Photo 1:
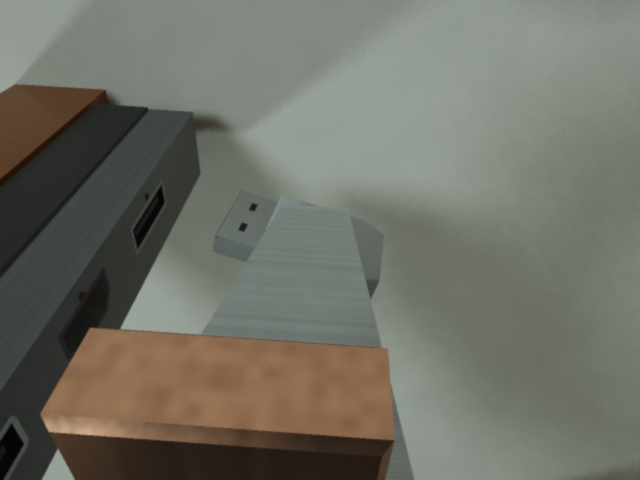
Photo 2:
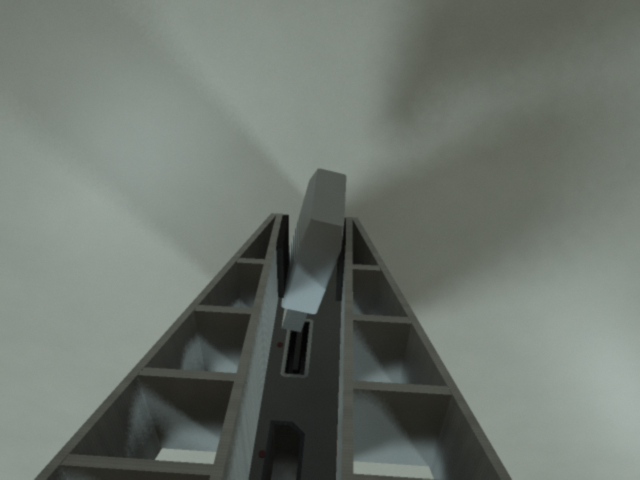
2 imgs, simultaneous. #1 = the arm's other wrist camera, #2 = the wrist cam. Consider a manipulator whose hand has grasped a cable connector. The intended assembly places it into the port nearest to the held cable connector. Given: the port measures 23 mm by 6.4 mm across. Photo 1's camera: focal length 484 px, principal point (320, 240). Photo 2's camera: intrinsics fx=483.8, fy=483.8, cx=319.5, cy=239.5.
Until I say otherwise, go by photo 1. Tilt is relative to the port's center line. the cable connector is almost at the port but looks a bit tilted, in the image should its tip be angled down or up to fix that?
its tip should be angled down.
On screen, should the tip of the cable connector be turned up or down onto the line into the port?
down
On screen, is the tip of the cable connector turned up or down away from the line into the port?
up
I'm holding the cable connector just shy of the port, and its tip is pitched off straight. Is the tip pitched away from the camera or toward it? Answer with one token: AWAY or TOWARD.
TOWARD
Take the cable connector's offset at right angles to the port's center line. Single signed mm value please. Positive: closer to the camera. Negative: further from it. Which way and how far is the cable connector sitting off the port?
0.9
